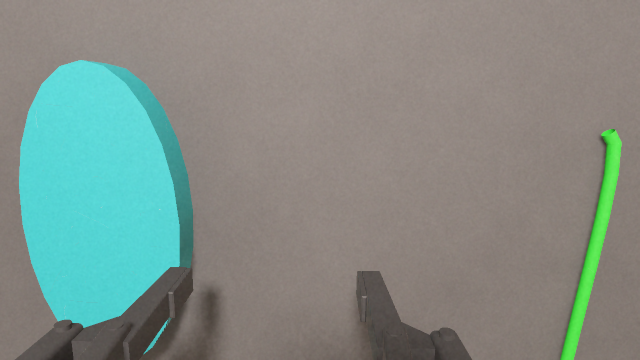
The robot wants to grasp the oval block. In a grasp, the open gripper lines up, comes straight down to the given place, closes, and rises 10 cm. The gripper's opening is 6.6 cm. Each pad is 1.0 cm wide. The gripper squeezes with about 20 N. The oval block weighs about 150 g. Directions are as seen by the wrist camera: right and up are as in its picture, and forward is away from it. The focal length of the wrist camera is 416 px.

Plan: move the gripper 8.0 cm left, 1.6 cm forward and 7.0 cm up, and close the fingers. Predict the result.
It's held firmly, and lifts cleanly.

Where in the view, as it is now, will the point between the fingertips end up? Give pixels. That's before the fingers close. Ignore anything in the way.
[97, 113]

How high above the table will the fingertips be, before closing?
1.6 cm
